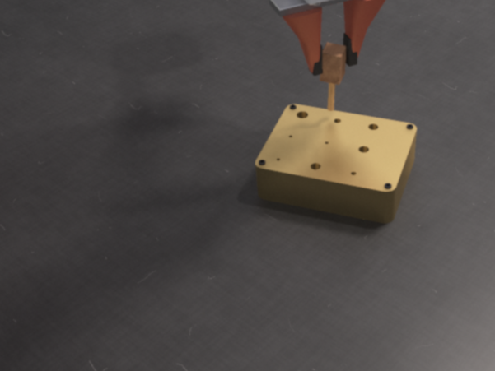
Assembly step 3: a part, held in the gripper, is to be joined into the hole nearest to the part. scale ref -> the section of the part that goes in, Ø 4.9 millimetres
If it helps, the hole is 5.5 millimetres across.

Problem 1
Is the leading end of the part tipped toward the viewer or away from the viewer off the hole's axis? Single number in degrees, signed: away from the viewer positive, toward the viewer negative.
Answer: 2
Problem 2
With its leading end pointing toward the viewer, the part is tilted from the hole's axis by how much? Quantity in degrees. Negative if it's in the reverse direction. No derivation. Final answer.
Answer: -2
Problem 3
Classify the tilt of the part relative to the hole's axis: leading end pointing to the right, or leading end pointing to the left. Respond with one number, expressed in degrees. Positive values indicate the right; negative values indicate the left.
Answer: -3
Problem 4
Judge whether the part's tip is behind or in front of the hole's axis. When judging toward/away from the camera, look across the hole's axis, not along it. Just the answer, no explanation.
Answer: Behind
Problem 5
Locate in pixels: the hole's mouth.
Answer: [337, 120]
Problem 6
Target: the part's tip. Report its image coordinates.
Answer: [330, 109]
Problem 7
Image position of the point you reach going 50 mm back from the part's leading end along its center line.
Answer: [333, 55]
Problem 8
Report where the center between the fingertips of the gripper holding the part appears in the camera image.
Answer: [333, 67]
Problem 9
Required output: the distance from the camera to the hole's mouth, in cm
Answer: 65.2 cm
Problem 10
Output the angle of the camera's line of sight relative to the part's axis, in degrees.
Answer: 52°
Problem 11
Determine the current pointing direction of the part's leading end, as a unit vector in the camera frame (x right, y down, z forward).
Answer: [-0.02, 0.75, 0.66]
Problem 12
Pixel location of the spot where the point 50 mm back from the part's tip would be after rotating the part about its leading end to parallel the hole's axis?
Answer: [330, 54]
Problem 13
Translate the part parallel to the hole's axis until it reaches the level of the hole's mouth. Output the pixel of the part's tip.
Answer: [330, 116]
